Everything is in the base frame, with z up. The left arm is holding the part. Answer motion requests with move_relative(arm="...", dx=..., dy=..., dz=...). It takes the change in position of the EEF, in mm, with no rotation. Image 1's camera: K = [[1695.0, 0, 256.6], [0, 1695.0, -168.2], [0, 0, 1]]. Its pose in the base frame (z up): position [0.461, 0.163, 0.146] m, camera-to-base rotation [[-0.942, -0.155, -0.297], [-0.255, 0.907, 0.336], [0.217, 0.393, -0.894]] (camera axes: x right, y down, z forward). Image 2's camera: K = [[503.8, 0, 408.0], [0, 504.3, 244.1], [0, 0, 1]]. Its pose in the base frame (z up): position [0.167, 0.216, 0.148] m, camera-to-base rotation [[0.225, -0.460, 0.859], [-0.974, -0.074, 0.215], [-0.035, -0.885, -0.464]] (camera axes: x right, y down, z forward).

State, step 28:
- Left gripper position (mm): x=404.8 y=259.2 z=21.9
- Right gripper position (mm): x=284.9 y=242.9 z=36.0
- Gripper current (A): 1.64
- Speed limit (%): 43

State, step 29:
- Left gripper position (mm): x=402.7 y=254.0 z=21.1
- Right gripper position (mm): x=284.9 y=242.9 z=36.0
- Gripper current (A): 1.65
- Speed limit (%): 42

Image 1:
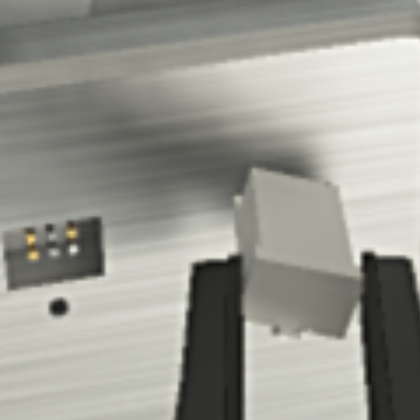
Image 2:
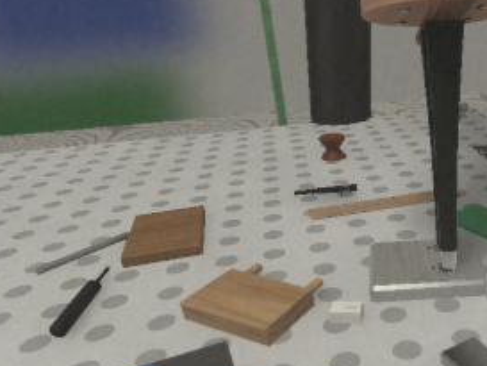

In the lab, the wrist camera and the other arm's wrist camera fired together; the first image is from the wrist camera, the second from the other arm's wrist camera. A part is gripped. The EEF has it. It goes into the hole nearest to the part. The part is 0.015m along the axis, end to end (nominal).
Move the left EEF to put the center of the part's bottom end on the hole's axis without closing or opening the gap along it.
move_relative(arm="left", dx=-0.6, dy=2.5, dz=0.0)
